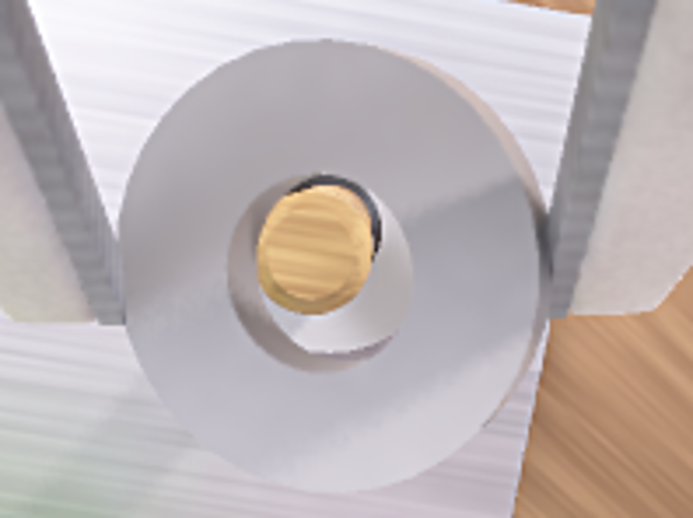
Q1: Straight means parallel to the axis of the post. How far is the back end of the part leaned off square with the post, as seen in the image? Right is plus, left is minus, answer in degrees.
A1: -17°
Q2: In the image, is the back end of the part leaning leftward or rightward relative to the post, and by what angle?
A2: Leftward, 17°
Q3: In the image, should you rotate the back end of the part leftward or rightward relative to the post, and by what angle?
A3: Rightward, 17°
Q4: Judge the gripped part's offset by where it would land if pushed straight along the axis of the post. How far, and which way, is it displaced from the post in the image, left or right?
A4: 3.3 mm right
